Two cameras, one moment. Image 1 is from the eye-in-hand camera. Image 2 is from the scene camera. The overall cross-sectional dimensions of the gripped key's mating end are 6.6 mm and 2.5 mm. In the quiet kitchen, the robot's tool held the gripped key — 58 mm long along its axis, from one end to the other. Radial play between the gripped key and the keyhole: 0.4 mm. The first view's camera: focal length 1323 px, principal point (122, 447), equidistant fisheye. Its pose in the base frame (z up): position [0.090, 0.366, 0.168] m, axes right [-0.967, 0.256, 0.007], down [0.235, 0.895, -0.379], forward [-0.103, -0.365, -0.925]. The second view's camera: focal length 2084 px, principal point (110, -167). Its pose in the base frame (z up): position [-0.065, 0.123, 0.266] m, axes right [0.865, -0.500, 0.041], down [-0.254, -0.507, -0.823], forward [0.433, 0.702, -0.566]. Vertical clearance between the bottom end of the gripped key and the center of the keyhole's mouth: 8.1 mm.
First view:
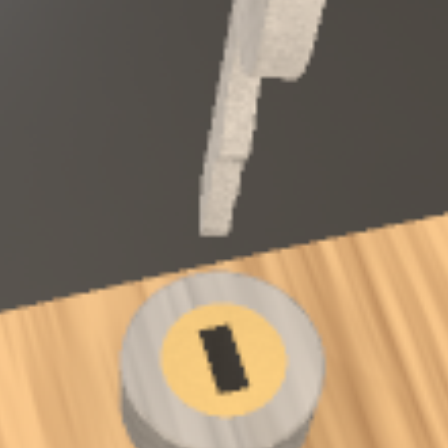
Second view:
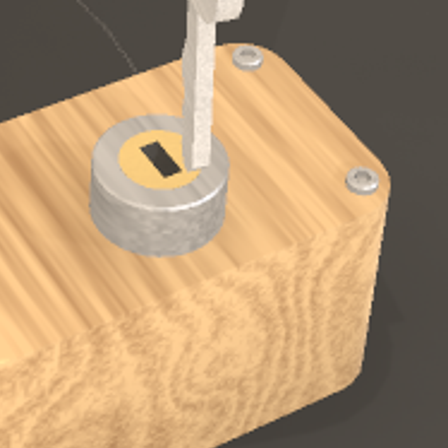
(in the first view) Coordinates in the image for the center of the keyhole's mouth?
(223, 359)
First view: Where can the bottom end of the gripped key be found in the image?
(212, 226)
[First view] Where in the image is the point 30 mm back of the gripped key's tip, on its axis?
(252, 25)
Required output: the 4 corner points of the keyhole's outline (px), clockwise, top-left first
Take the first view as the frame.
(198, 330), (228, 323), (250, 387), (218, 395)
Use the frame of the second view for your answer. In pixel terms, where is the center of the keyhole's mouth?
(160, 159)
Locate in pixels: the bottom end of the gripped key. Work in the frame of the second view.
(193, 165)
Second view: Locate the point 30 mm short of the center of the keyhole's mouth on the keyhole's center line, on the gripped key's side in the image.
(172, 2)
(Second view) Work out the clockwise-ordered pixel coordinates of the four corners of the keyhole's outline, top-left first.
(138, 147), (157, 140), (182, 171), (164, 178)
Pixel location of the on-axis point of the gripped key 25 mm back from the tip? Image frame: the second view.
(198, 33)
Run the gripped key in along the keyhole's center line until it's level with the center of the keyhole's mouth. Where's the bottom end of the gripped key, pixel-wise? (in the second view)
(190, 206)
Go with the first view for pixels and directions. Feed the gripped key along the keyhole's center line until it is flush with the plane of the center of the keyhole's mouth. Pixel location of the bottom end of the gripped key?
(206, 268)
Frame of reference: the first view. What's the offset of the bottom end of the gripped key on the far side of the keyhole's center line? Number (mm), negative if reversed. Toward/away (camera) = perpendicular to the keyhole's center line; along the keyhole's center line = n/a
10.1
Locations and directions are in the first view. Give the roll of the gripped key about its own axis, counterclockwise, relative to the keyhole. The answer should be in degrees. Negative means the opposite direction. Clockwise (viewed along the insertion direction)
-15
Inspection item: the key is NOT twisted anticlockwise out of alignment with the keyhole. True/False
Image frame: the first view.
True
